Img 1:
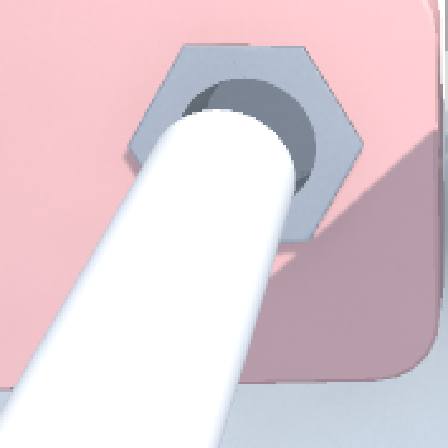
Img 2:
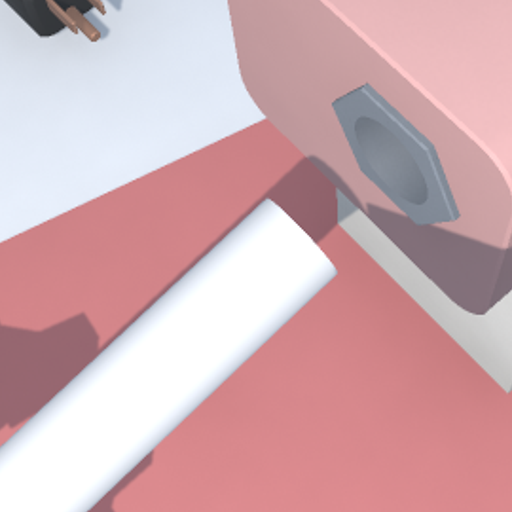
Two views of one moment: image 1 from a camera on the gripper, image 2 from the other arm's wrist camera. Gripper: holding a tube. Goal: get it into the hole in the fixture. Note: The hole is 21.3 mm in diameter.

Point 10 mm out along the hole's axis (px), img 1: (235, 156)
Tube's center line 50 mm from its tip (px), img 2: (109, 417)
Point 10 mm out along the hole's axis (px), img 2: (353, 191)
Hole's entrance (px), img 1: (246, 146)
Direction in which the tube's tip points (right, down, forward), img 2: [0.72, -0.69, 0.09]
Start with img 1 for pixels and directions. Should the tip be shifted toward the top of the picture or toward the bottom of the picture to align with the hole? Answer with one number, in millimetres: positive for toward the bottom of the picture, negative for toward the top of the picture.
-1
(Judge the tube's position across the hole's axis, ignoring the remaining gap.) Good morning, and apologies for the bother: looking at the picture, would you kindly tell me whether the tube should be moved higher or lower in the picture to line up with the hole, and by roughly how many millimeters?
Higher, by 1 mm
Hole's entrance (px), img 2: (390, 161)
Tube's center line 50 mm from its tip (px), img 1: (153, 339)
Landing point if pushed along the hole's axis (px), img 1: (248, 151)
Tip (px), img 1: (222, 177)
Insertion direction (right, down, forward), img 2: [0.74, -0.62, 0.27]
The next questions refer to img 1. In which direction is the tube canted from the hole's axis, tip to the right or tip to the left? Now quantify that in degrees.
Left, 1 degree
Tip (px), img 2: (302, 236)
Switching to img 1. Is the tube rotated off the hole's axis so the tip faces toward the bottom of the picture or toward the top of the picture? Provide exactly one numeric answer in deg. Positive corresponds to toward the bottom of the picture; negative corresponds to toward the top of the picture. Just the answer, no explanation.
-11
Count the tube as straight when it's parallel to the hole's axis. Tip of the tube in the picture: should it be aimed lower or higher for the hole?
lower
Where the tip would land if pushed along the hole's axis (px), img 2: (391, 164)
